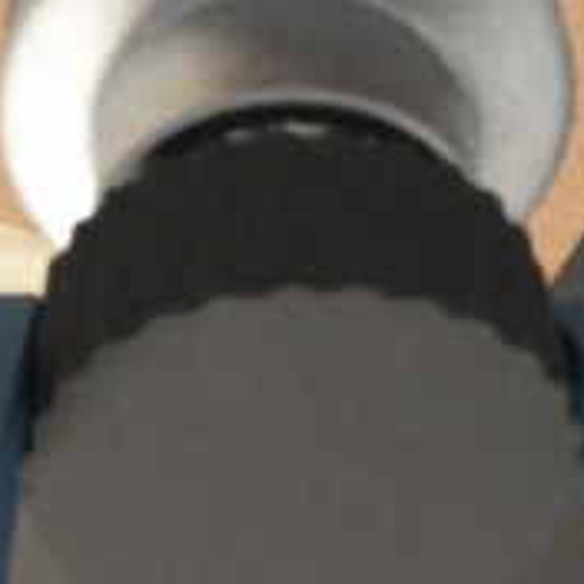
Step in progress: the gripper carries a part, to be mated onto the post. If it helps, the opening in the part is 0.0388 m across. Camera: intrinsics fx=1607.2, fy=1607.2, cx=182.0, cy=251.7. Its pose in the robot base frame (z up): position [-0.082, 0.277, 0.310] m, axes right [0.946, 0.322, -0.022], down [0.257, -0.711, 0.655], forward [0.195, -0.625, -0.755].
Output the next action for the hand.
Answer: It's lined up and straight, so slide it straight on.

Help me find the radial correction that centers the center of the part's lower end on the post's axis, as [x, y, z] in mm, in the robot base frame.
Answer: [0.0, 0.0, 0.0]

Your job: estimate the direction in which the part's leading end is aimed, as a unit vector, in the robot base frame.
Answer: [-0.03, 0.02, -1.00]

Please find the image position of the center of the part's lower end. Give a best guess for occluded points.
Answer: (290, 328)

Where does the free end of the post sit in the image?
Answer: (287, 258)

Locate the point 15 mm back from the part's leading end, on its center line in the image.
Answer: (300, 460)

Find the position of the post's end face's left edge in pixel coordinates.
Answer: (96, 266)

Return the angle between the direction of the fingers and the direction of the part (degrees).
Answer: 21 deg

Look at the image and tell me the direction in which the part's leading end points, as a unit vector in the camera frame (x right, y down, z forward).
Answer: [0.00, -0.68, 0.74]

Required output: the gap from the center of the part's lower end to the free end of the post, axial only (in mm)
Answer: 9.3 mm

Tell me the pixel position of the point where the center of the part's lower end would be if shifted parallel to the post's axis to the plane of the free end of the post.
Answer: (287, 258)

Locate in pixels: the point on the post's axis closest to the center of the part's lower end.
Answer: (290, 328)
